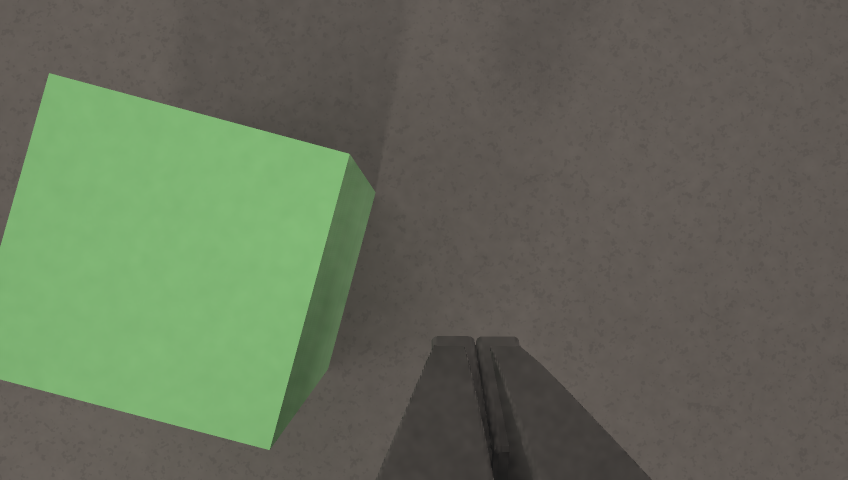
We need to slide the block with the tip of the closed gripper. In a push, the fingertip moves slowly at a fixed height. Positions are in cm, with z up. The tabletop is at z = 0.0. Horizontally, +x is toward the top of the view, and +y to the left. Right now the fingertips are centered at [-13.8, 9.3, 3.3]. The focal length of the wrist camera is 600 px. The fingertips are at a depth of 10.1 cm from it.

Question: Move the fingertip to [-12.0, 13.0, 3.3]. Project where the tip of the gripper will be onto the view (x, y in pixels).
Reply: [252, 278]

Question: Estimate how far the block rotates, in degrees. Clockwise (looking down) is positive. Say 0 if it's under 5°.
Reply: 0
